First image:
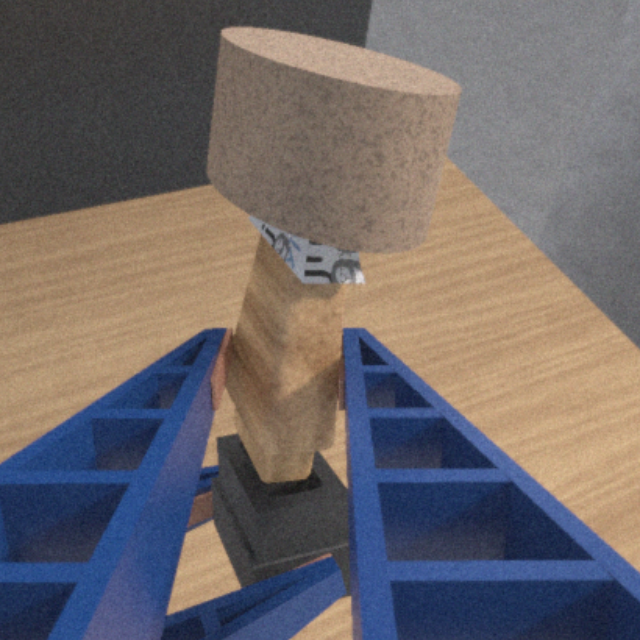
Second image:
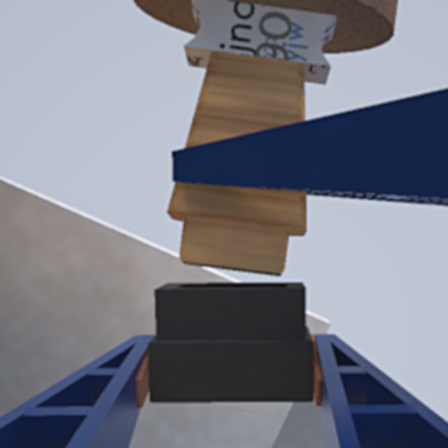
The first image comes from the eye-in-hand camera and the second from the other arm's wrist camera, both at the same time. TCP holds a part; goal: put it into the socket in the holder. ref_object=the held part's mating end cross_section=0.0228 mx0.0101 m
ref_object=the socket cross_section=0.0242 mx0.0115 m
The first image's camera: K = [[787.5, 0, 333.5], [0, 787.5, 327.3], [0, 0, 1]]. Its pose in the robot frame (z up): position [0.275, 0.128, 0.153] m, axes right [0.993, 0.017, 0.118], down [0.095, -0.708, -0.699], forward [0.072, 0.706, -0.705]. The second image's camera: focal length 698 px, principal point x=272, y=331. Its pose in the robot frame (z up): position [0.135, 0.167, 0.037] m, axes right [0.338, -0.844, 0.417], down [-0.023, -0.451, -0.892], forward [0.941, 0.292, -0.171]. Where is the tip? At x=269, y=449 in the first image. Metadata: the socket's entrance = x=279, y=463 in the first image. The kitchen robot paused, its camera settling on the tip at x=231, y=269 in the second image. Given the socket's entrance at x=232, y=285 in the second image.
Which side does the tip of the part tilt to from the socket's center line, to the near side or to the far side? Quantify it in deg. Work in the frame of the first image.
5° to the far side
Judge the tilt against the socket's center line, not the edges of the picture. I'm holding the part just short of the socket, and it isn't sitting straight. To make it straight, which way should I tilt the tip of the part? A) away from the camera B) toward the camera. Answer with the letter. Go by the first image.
B
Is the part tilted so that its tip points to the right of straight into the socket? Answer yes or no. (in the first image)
no
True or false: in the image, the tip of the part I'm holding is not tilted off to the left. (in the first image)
False
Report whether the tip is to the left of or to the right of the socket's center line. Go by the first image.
Left
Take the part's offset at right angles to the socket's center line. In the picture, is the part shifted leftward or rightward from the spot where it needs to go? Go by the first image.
It's shifted leftward.
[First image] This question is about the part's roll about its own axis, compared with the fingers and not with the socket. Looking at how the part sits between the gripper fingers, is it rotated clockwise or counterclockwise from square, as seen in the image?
Counterclockwise
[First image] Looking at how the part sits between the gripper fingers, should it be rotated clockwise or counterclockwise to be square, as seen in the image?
Clockwise
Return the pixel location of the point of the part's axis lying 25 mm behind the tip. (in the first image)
x=287, y=342
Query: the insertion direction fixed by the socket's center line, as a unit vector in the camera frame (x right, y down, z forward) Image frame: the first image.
[0.00, 0.93, 0.36]
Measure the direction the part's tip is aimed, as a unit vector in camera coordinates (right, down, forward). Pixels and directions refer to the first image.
[-0.17, 0.89, 0.42]
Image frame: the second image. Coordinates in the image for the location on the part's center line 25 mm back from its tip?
x=246, y=155
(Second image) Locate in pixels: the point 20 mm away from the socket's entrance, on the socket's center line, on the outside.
x=231, y=193
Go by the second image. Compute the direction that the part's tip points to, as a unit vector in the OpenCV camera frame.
[-0.13, 0.99, 0.01]
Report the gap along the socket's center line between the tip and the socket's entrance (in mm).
3.7
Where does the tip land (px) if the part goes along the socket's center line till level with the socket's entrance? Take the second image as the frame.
x=232, y=286
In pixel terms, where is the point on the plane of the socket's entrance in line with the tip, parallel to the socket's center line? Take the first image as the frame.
x=269, y=464
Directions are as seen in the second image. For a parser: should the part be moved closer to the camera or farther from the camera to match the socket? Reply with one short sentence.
It should be moved farther from the camera.
